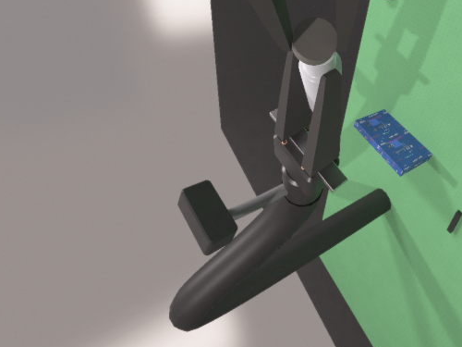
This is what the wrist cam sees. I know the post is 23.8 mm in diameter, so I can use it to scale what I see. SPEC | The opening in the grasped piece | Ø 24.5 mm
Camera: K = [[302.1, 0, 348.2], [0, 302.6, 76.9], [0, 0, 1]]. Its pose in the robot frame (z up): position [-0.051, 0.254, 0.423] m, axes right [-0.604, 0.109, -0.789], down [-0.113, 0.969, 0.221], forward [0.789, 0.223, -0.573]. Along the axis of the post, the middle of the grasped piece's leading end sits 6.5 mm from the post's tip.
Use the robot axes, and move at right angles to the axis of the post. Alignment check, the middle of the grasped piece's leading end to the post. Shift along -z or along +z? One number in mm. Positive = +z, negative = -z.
-2.3
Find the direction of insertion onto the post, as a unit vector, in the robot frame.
[0.68, 0.61, -0.41]
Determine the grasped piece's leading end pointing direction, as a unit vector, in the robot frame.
[0.87, 0.37, -0.32]
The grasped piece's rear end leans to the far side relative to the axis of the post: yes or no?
No
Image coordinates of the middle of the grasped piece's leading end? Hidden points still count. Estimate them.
(313, 44)
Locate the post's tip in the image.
(318, 49)
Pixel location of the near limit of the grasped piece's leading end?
(315, 65)
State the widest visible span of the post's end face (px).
34
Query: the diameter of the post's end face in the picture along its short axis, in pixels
29
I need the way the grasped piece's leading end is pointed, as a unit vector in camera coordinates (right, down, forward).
[-0.24, 0.18, 0.95]
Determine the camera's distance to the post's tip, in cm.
20.6 cm
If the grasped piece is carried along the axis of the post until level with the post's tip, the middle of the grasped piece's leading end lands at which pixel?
(314, 49)
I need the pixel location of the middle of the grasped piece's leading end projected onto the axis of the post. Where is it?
(317, 44)
